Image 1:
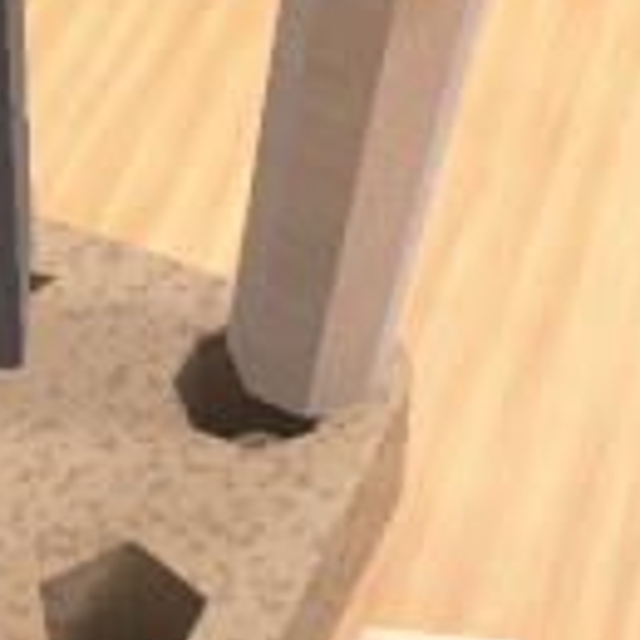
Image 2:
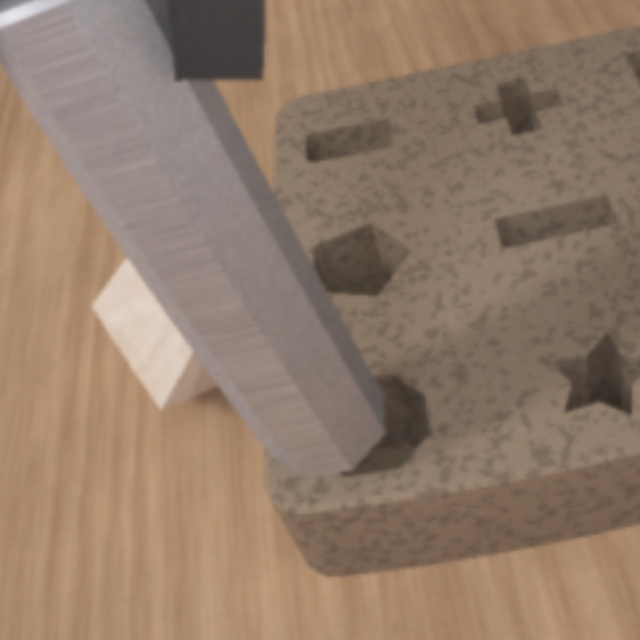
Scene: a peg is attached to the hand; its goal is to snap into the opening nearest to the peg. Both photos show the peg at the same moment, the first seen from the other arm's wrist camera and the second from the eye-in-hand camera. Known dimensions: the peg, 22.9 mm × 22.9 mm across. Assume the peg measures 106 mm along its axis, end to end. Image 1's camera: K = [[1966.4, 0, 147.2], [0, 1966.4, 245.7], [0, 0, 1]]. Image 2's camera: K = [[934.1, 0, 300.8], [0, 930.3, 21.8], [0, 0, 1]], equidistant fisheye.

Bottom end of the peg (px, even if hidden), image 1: (305, 355)
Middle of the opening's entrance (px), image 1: (254, 381)
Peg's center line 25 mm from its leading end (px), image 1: (327, 253)
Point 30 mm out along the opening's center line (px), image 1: (253, 249)
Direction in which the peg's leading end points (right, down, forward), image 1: [-0.06, 0.63, 0.78]
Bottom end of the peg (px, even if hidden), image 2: (329, 428)
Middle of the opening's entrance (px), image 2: (367, 421)
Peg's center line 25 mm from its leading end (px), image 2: (280, 354)
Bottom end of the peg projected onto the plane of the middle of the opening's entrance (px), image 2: (335, 442)
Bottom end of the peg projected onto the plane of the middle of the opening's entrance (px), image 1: (305, 376)
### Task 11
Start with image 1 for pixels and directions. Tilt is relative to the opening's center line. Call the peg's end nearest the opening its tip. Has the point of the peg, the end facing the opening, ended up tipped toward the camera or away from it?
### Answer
Away from it
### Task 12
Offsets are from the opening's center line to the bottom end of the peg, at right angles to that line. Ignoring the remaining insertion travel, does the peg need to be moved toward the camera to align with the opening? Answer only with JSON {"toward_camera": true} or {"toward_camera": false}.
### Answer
{"toward_camera": true}
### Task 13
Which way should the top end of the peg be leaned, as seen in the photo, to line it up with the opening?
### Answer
Left
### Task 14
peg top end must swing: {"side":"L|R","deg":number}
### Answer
{"side":"L","deg":6}
